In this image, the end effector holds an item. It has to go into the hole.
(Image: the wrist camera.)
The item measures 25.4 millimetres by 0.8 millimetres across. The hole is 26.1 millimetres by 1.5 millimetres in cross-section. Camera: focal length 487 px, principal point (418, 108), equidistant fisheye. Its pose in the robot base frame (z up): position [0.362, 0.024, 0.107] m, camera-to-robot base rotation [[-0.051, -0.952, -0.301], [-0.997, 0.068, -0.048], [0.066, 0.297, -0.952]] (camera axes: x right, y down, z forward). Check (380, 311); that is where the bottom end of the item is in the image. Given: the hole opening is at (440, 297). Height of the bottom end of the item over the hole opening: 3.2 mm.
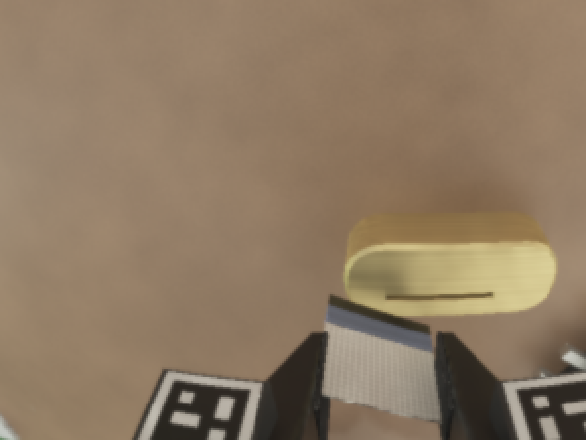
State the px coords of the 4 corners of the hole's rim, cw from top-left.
(385, 295), (493, 293), (492, 297), (385, 300)

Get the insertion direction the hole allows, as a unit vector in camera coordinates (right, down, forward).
[-0.07, -0.30, 0.95]

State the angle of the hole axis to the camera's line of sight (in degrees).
40°

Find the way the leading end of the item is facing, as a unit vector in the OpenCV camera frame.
[-0.07, -0.26, 0.96]

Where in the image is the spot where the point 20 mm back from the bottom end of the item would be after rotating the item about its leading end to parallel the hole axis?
(380, 373)

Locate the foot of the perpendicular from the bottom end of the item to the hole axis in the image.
(441, 305)

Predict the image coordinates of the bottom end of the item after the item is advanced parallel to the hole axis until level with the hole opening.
(380, 303)

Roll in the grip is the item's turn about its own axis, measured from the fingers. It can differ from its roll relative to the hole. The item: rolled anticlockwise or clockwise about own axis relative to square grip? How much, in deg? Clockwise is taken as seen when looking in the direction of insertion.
clockwise, 22°

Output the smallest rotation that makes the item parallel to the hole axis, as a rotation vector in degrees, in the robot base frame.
[0, -2, 0]

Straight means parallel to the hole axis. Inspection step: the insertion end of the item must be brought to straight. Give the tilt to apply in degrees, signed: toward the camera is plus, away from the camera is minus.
2°

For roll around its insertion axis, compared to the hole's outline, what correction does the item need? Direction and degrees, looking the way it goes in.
Counterclockwise 22°

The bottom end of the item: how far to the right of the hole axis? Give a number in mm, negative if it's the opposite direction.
-14.5

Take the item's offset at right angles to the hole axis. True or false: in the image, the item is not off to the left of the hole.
False

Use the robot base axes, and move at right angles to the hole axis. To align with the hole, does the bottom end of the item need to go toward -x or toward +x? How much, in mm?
+x, 0.4 mm

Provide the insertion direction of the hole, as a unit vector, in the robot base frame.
[0.00, 0.00, -1.00]

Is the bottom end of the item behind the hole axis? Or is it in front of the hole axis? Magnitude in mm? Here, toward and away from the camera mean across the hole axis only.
behind, 0.3 mm
